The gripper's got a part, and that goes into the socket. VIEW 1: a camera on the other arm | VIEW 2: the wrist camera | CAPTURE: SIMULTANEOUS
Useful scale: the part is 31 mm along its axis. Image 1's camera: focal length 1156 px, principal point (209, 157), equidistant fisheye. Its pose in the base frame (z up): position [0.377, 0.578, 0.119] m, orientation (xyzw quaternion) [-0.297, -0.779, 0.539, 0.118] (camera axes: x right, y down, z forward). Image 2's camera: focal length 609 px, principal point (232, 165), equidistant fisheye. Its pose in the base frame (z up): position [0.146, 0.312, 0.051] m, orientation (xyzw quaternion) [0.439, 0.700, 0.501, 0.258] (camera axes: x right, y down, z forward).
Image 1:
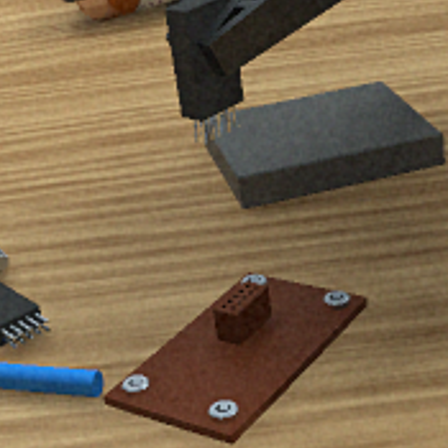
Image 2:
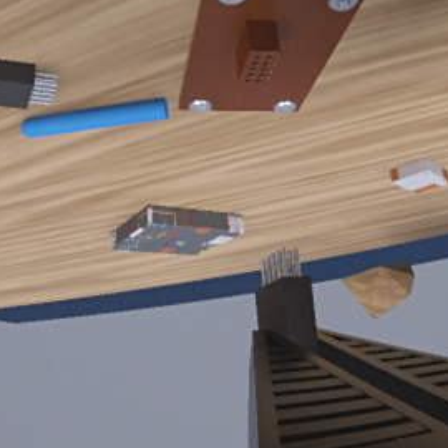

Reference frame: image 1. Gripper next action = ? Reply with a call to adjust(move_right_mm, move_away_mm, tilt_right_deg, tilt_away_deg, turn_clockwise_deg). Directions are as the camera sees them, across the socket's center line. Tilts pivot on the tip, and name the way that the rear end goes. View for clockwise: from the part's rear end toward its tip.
adjust(0.0, 0.0, 0, 0, -10)
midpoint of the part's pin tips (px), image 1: (216, 134)
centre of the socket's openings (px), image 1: (240, 296)
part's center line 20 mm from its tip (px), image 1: (204, 49)
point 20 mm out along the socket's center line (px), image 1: (229, 222)
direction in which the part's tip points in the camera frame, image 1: [0.14, 0.91, 0.39]
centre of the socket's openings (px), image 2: (258, 70)
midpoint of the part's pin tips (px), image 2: (278, 254)
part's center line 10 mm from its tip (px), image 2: (283, 303)
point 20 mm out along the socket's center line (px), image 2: (267, 151)
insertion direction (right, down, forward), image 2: [-0.08, -0.93, 0.37]
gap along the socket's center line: 4.23 cm
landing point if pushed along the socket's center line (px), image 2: (258, 70)
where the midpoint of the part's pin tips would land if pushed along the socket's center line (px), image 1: (240, 296)

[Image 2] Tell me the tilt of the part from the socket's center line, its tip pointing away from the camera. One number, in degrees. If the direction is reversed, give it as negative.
0
